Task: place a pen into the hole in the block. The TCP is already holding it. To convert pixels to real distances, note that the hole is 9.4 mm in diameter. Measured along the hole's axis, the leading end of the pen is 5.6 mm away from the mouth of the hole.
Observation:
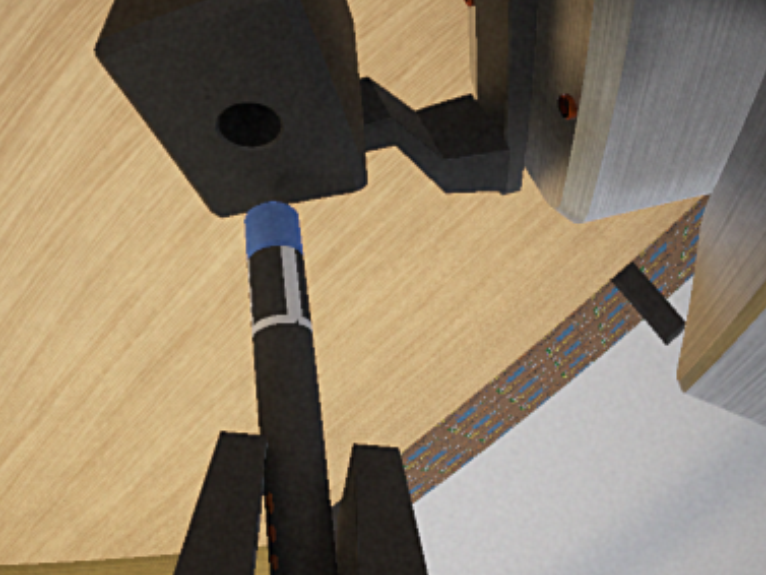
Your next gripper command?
Tilt the pen's back end 6° left, pivoting on its leading end. Move the pen 4.3 mm left and 14.2 mm toward the camera. Then guide it straight in.
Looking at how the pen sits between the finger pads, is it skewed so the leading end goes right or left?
Left
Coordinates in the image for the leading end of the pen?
(271, 214)
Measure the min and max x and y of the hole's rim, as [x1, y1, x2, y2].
[218, 104, 280, 148]
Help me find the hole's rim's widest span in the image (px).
63
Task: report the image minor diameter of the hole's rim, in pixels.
44
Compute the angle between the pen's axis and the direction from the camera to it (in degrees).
52
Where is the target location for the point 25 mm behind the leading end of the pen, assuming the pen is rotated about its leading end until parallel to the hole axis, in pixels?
(264, 350)
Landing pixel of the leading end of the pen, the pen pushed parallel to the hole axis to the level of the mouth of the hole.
(272, 189)
